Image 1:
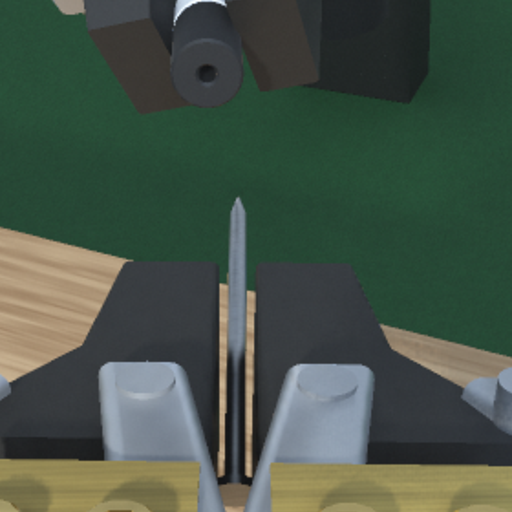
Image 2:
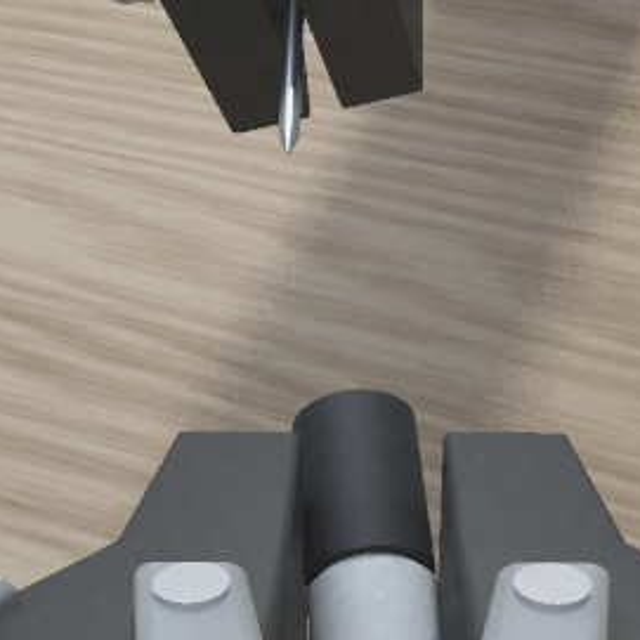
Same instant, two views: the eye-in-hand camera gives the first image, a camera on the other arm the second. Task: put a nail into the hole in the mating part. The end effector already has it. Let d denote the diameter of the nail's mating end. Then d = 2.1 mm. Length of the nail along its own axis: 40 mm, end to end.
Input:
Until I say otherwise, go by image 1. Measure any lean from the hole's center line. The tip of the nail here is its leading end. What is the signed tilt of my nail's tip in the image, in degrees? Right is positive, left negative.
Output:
1.9°

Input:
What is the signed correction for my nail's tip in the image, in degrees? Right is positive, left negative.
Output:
-1.9°

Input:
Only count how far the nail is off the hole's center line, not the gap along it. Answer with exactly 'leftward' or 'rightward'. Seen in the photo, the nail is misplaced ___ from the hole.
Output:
rightward

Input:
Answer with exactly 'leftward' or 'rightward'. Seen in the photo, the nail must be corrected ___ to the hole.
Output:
leftward

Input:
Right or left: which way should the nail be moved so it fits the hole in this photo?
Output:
left

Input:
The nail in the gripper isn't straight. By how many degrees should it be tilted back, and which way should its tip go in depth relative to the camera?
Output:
13.5°, tip away from the camera

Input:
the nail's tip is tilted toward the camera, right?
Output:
yes

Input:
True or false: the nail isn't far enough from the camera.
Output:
False

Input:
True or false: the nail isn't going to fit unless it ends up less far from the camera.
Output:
True
